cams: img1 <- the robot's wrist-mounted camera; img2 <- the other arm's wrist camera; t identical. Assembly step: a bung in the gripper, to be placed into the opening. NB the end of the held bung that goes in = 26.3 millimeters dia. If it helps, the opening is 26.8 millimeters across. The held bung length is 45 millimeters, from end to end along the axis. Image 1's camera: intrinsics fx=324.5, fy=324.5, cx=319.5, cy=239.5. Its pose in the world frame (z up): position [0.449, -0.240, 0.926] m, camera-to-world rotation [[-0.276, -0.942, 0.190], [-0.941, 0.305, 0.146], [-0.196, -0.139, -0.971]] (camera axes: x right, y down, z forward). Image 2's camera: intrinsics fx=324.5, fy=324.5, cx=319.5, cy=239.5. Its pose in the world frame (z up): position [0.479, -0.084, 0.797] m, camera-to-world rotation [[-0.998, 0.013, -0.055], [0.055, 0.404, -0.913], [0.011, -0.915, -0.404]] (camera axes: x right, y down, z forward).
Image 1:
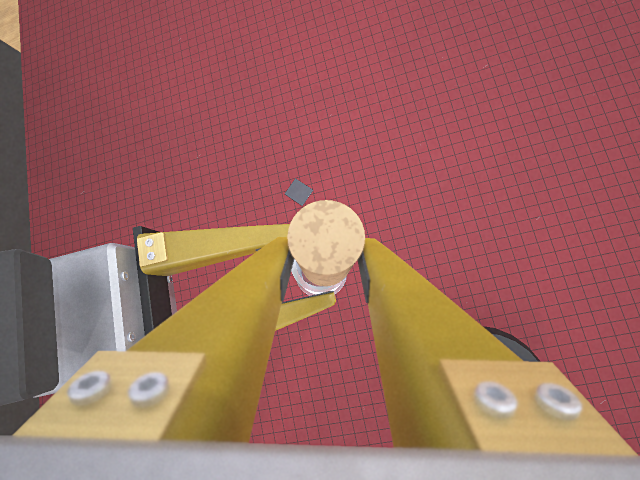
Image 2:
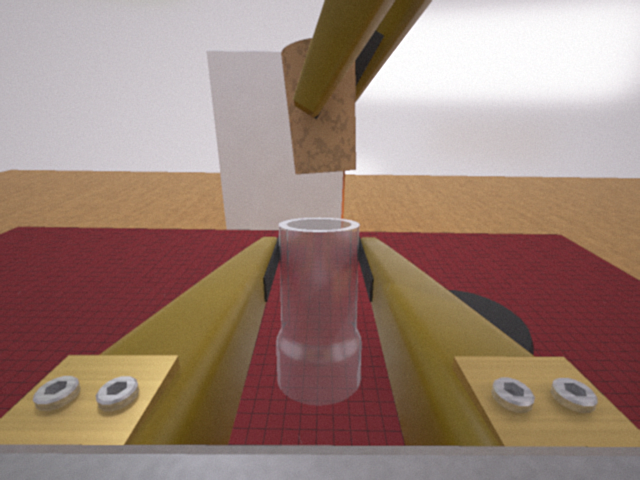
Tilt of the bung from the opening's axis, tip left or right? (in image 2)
right

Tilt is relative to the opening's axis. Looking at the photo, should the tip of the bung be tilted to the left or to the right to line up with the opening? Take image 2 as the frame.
To the left.

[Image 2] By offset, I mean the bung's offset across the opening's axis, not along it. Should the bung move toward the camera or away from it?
toward

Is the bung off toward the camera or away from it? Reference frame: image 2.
away

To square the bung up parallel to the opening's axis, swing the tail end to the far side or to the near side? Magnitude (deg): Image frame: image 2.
near side, 1 deg
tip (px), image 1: x=325, y=261
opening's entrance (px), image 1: x=319, y=262
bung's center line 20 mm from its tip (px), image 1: x=325, y=251
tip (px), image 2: x=325, y=172
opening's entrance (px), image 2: x=319, y=223
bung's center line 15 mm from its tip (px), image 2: x=323, y=133
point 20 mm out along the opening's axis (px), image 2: x=319, y=174
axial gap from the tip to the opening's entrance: 20.8 mm
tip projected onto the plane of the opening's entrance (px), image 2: x=325, y=222
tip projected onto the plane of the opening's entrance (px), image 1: x=325, y=266
